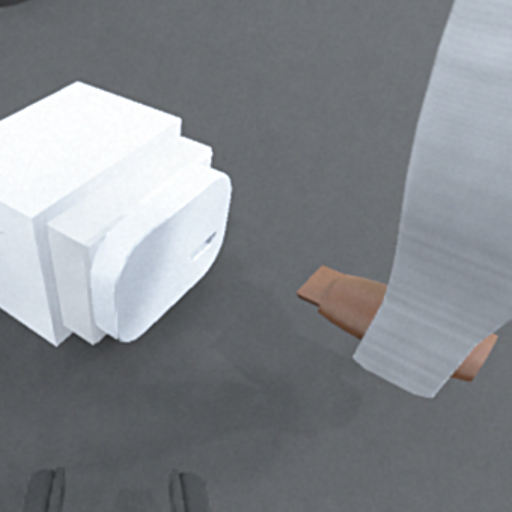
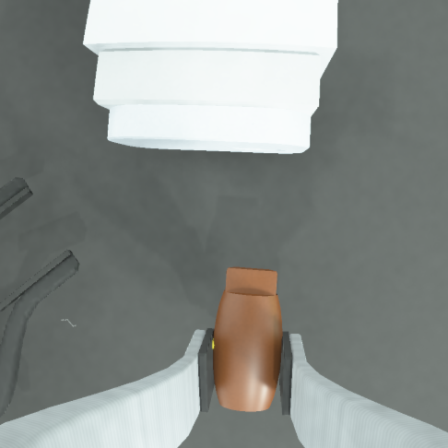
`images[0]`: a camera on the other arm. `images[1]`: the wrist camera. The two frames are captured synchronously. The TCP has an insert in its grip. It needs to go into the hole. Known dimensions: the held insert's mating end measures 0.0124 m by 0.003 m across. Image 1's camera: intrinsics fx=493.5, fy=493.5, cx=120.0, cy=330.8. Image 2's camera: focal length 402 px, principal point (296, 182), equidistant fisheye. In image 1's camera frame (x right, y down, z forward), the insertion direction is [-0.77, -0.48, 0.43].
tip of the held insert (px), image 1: (308, 283)
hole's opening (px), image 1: (202, 248)
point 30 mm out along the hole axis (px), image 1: (304, 298)
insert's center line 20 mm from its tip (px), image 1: (394, 320)
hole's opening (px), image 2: (258, 149)
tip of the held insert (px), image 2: (252, 268)
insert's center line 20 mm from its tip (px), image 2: (247, 345)
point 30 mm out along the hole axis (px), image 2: (254, 266)
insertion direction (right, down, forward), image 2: [0.04, -1.00, -0.01]
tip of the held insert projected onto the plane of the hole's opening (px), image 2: (256, 147)
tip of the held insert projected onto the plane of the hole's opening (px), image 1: (203, 234)

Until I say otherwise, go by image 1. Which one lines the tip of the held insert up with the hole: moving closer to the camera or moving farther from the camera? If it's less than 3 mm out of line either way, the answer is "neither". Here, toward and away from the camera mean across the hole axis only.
farther

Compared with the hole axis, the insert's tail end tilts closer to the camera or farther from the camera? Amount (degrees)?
5 deg closer

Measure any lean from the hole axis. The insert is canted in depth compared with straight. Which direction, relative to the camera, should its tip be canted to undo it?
Toward the camera

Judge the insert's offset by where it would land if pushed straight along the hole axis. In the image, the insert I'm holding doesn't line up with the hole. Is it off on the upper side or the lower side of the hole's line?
upper

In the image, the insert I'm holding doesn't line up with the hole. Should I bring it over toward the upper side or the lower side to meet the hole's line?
lower
